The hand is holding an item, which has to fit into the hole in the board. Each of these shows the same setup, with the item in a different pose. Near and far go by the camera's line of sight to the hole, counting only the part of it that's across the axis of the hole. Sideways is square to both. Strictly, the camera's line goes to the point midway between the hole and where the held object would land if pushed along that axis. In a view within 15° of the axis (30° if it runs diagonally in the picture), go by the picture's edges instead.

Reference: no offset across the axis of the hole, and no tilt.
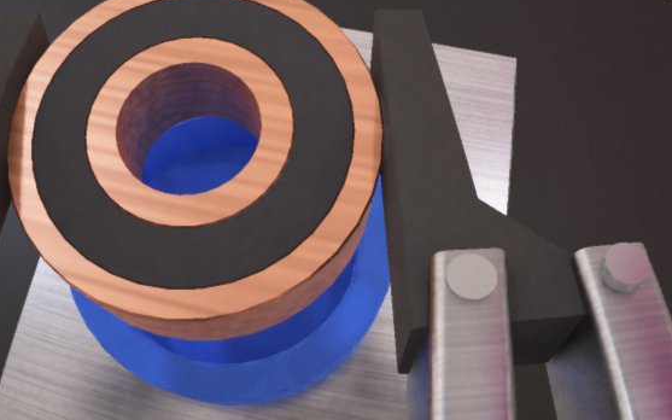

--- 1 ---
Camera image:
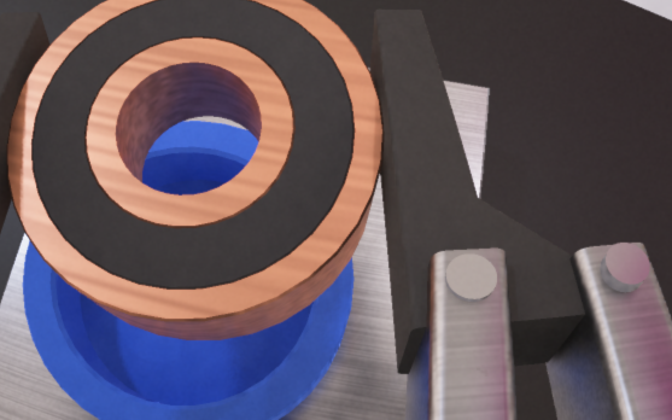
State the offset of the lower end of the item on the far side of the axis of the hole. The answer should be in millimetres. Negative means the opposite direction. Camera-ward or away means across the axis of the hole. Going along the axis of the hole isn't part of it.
+2.4
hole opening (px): (180, 272)
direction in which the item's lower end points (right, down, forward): [0.00, 0.53, 0.85]

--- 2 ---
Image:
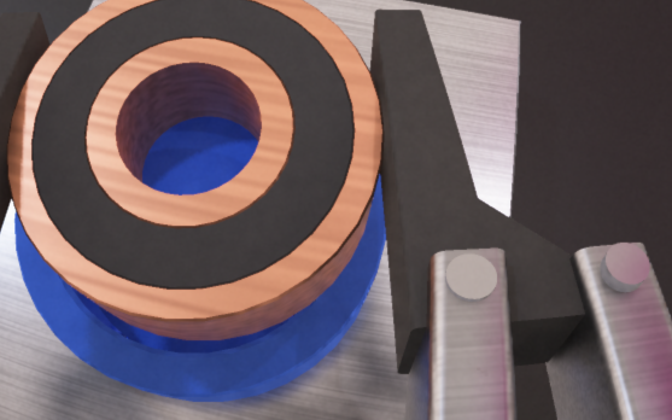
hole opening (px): (193, 201)
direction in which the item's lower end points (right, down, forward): [0.00, 0.53, 0.85]

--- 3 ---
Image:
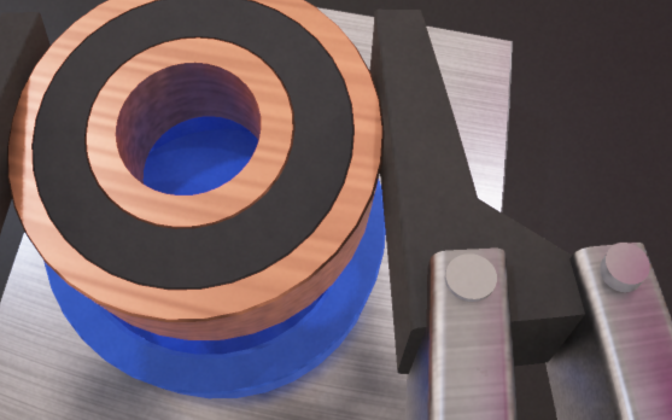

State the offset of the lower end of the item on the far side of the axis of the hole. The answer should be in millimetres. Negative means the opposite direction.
-1.6
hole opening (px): (207, 215)
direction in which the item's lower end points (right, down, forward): [0.01, 0.53, 0.85]

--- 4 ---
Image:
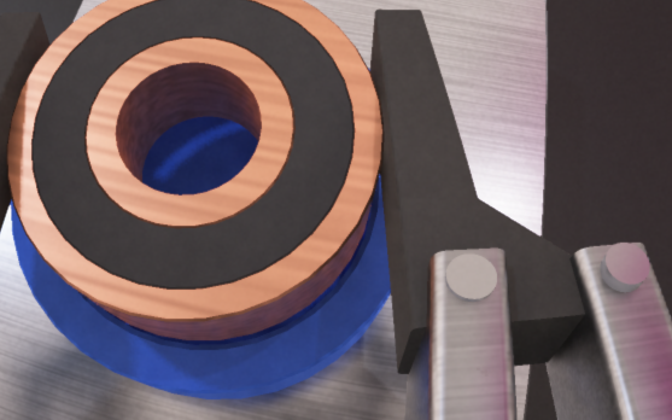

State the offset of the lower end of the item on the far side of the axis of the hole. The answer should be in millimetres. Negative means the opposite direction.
+0.1
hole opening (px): (206, 178)
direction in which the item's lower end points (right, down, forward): [0.00, 0.53, 0.85]

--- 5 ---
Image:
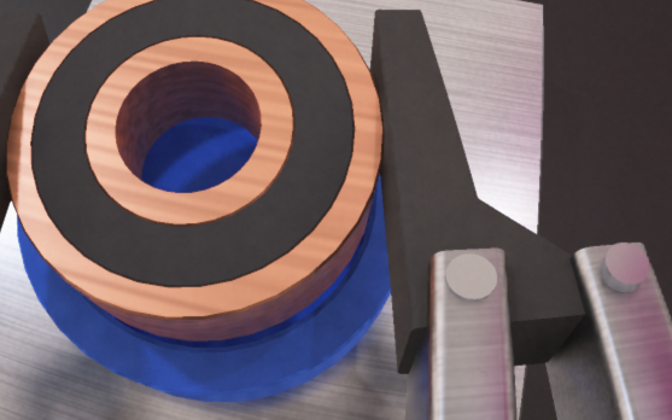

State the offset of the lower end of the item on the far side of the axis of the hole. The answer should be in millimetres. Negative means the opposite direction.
0.0
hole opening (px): (208, 185)
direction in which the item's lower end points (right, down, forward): [0.00, 0.55, 0.84]

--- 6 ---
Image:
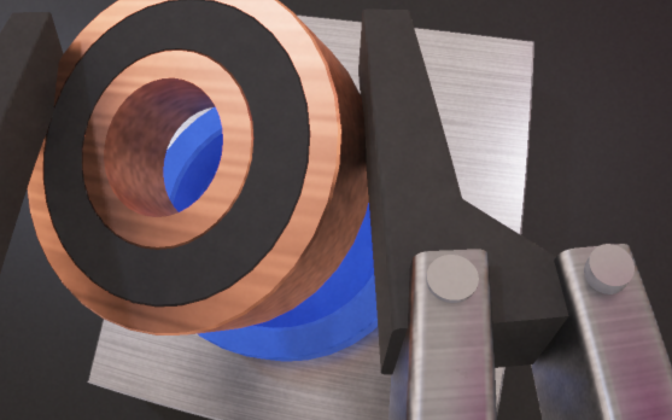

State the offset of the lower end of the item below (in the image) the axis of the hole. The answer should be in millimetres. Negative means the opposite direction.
+4.0
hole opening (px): (276, 216)
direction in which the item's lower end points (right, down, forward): [0.35, 0.31, 0.89]

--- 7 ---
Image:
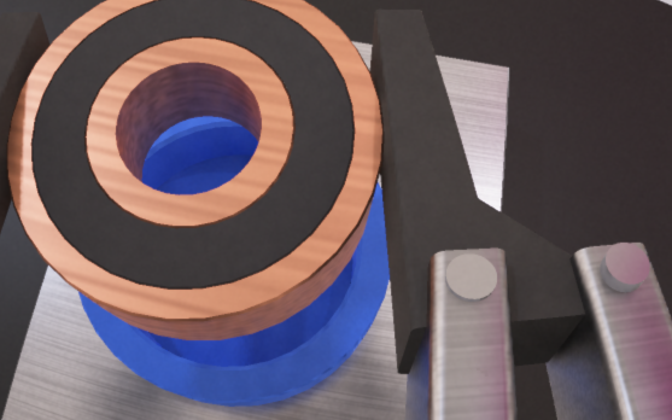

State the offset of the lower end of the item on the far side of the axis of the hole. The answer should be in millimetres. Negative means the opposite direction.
0.0
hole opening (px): (228, 238)
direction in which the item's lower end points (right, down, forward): [0.00, 0.53, 0.85]
